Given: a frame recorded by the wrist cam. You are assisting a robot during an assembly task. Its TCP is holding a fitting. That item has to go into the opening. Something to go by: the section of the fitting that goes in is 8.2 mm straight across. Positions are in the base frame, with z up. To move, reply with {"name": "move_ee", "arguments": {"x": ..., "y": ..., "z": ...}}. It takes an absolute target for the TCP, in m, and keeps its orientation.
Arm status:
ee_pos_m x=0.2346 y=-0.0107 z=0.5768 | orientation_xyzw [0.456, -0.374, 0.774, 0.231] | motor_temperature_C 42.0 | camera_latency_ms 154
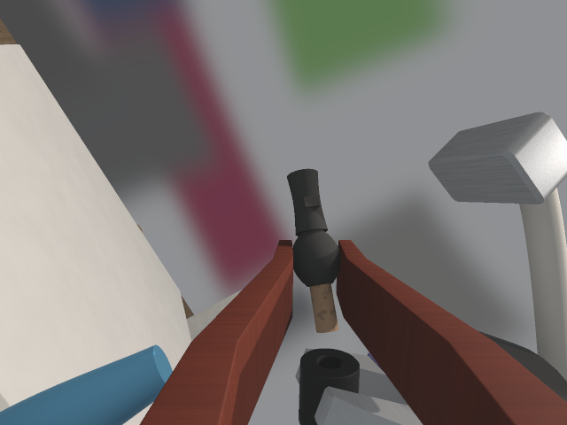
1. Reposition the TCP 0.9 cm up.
{"name": "move_ee", "arguments": {"x": 0.2346, "y": -0.0107, "z": 0.5858}}
